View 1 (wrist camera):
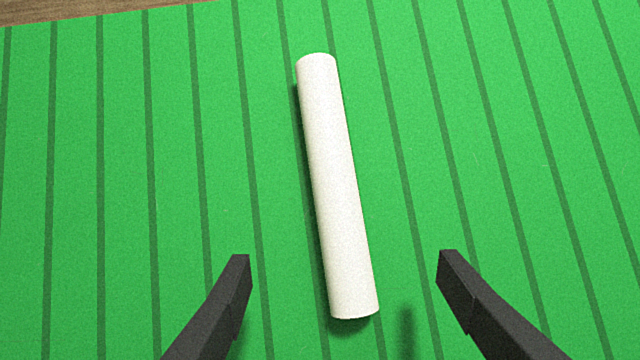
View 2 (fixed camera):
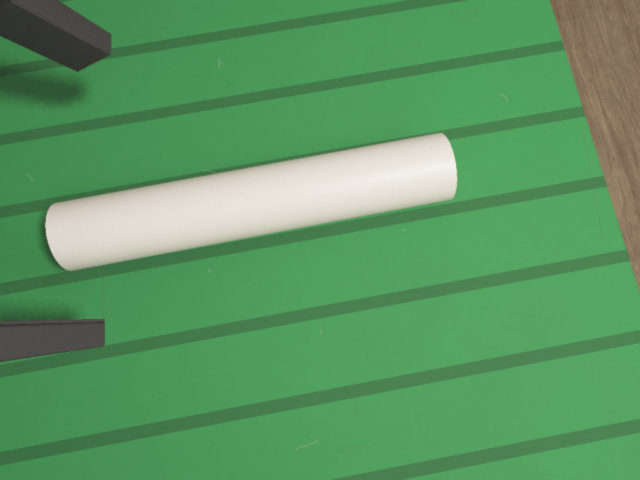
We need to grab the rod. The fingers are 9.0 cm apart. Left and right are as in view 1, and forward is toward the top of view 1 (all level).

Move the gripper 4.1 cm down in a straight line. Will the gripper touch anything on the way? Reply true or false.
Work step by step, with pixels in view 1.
Path of the gripper's tip: (344, 268) to (339, 260)
Height above the table: 5.3 cm to 1.2 cm
Nothing is in the way.
Answer: false
